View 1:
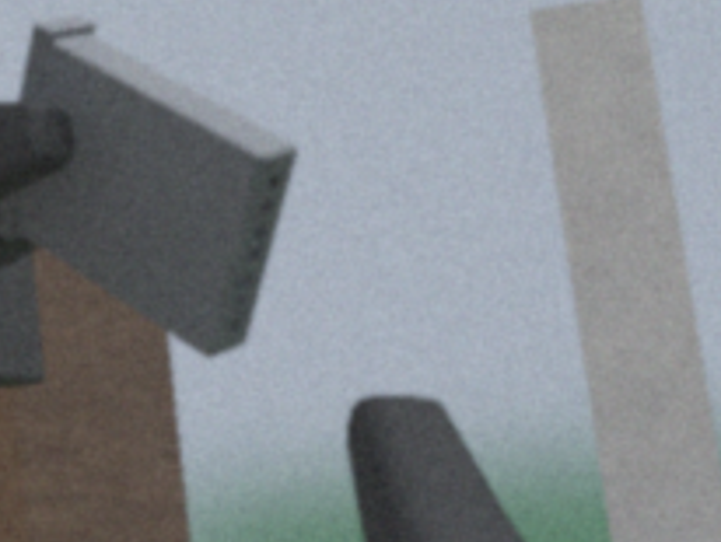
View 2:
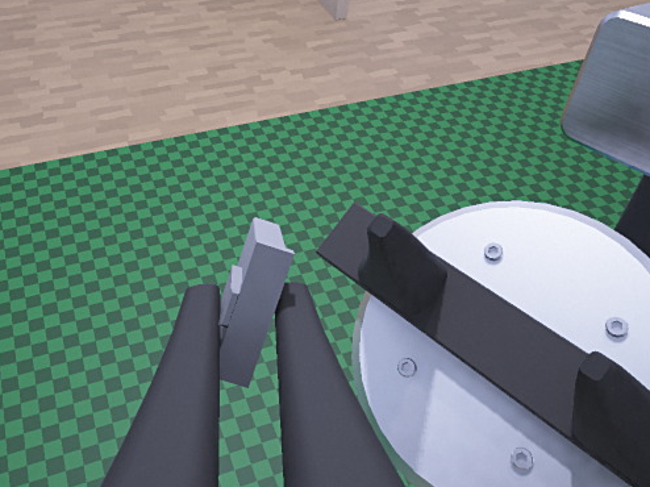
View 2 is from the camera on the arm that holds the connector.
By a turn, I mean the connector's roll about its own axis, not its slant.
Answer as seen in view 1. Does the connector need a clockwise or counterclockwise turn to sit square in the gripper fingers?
clockwise
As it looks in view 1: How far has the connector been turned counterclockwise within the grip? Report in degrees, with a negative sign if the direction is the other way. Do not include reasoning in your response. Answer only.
19
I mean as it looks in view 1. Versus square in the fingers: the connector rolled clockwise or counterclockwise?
counterclockwise
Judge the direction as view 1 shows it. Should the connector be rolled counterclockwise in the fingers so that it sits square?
no
